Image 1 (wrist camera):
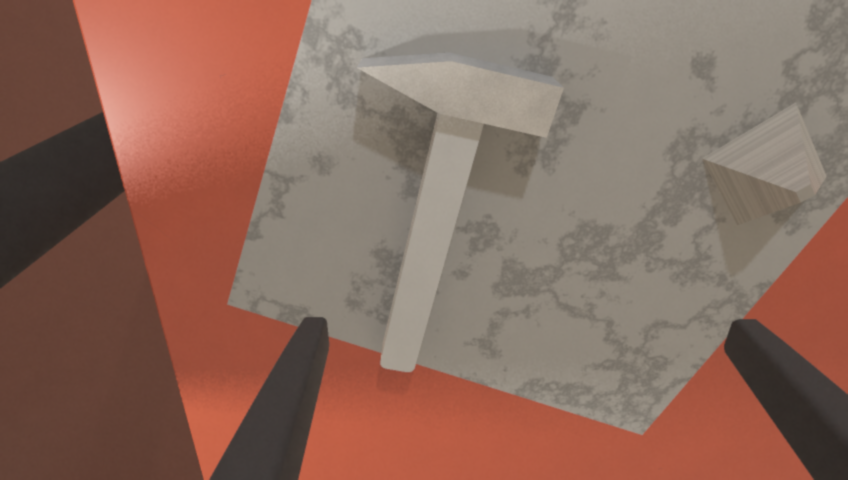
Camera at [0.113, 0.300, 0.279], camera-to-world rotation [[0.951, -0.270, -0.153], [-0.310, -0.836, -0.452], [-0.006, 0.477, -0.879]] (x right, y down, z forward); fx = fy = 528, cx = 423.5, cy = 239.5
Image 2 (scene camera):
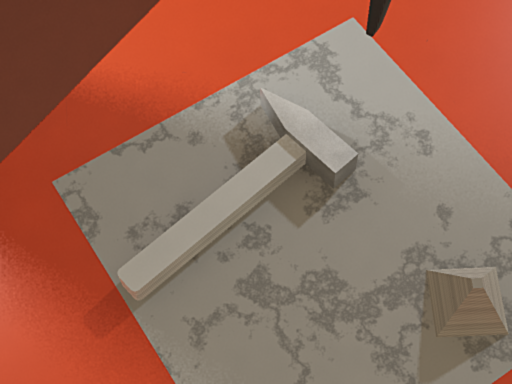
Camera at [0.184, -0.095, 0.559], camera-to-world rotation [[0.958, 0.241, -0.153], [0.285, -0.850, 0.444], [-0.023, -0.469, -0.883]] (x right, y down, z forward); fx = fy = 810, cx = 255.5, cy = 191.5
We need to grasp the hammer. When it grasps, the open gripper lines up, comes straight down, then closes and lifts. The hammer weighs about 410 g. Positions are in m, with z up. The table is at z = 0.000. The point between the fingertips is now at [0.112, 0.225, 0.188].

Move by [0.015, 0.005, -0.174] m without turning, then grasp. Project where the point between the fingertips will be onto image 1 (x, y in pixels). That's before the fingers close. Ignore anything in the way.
[495, 96]

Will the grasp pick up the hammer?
No.

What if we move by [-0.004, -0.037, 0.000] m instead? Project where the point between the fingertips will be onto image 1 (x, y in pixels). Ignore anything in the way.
[545, 449]

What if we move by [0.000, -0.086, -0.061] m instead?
[550, 401]

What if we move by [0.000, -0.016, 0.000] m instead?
[543, 386]

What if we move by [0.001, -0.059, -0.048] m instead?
[544, 374]

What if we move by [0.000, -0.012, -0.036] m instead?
[515, 284]

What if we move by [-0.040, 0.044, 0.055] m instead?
[127, 447]

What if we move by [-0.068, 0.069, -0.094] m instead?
[235, 48]

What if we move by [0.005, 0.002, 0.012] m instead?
[559, 360]
